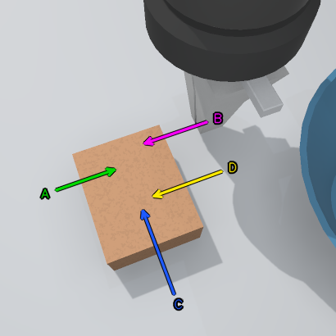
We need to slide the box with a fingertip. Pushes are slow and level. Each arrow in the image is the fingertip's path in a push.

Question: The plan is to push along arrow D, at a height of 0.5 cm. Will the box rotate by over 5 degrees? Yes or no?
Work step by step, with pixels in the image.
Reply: The push goes from (221, 171) to (154, 196).
In the image, it goes mostly left.
The center of mass is at (137, 196). Projected to the push's height, it's at (138, 201).
The push's line passes through the center of mass.
Pushing left, through the center of mass, slides it with almost no turn.
Answer: No
